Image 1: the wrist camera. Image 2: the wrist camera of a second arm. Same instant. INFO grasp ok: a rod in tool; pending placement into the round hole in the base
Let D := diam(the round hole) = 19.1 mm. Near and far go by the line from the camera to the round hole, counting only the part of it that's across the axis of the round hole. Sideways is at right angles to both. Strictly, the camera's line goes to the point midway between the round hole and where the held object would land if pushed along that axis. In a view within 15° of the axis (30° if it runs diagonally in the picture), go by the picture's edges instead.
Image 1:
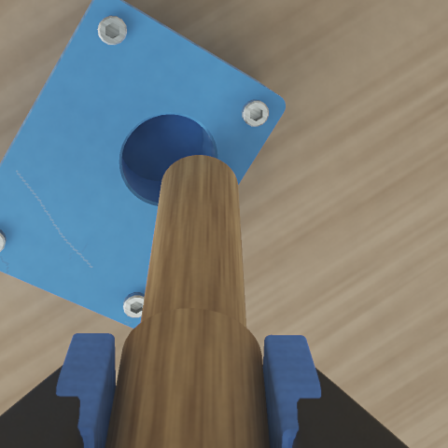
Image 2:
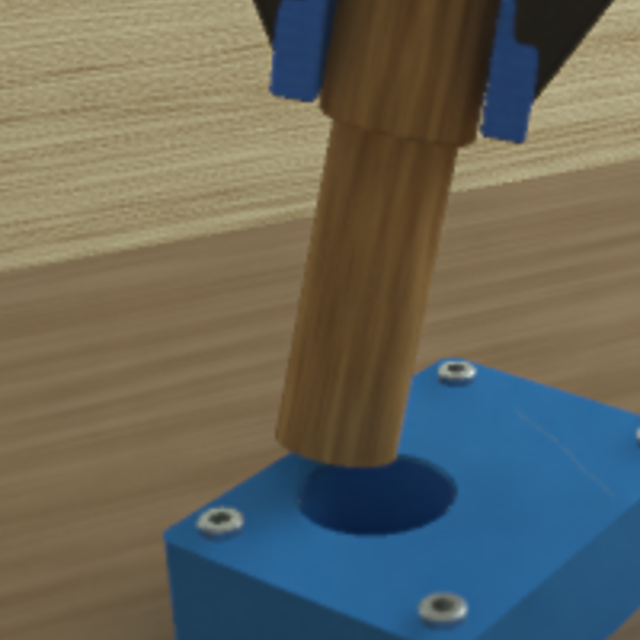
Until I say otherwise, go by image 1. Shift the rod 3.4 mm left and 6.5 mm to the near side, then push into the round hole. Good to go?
Not yet. Swing the rod's tail end 15 deg right and 8 deg to the near side, pivoting on its tip. Then make that move, and guide it straight in.
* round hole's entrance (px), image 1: (169, 160)
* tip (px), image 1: (199, 188)
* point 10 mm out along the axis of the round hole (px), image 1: (175, 177)
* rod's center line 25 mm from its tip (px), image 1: (195, 275)
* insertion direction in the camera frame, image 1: [-0.17, -0.24, 0.96]
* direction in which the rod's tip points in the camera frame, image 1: [0.03, -0.45, 0.89]
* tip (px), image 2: (336, 445)
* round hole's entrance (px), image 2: (376, 492)
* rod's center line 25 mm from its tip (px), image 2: (372, 256)
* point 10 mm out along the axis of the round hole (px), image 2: (373, 423)
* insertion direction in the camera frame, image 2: [-0.05, 0.88, 0.48]
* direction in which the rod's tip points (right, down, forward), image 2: [-0.23, 0.94, 0.25]
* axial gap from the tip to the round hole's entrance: 4.0 mm
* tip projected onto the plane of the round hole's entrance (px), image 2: (337, 472)
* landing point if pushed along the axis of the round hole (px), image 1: (196, 181)
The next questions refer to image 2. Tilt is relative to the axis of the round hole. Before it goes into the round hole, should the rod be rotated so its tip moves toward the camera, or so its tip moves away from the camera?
It should be rotated so its tip moves away from the camera.
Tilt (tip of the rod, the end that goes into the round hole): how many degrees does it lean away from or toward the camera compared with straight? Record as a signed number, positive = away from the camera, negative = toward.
-11°
